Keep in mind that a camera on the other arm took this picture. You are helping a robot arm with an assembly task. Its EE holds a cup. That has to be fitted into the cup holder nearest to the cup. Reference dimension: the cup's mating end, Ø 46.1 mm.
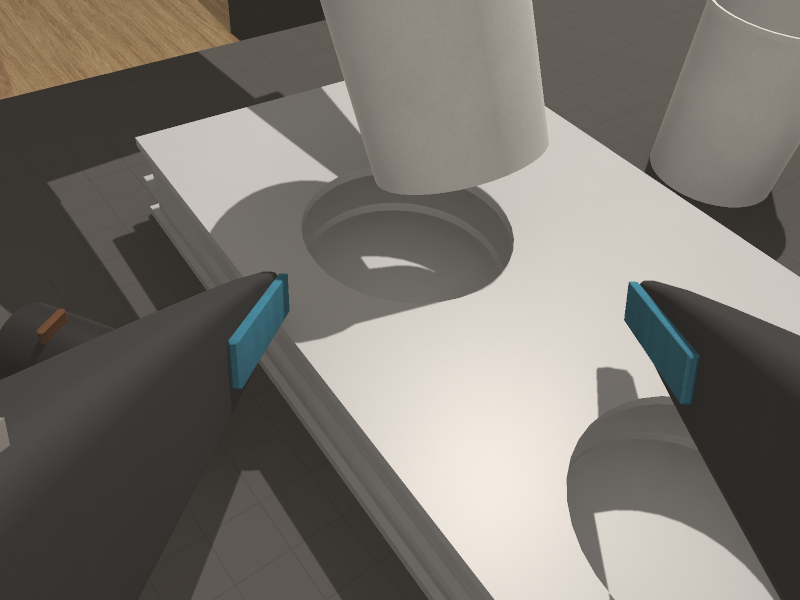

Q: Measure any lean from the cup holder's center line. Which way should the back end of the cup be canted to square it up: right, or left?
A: It should be canted right.
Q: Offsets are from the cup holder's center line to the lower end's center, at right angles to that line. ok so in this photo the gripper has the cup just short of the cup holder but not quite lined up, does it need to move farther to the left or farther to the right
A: farther to the left
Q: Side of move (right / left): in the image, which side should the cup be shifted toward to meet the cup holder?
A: Left
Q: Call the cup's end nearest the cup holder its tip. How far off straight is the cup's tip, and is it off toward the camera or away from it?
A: 14.9°, toward the camera
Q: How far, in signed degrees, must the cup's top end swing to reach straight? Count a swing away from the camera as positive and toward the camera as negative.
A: -14.9°
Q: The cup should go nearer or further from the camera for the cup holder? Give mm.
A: Nearer, 10 mm.
